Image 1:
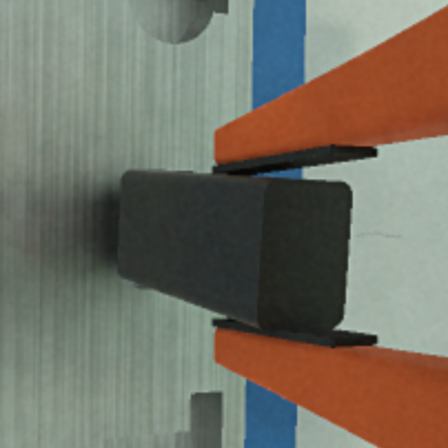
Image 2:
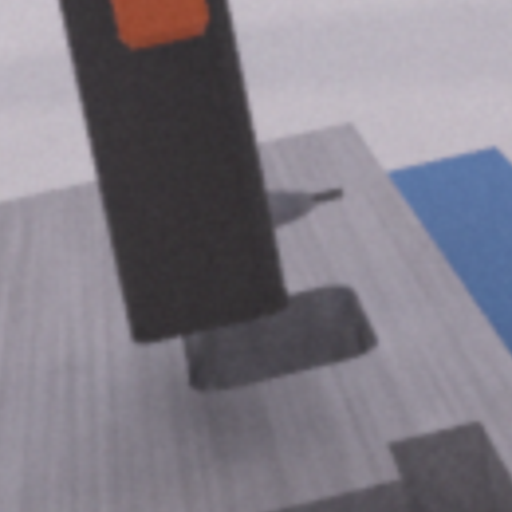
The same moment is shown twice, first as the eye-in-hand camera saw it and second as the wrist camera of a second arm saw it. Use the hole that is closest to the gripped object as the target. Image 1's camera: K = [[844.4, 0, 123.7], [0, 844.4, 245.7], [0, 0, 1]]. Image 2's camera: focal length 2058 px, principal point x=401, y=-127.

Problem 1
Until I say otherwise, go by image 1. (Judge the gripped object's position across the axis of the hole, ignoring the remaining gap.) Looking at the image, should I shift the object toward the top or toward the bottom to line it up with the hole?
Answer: Shift it toward the bottom of the image.
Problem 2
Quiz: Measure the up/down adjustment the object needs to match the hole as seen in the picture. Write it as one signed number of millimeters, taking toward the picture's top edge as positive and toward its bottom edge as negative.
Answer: -1 mm
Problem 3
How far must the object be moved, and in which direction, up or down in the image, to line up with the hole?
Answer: 1 mm down
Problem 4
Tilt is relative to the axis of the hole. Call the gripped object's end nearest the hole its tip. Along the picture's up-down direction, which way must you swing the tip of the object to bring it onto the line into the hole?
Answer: Downward
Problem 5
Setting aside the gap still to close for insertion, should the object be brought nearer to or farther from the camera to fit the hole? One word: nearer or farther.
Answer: farther
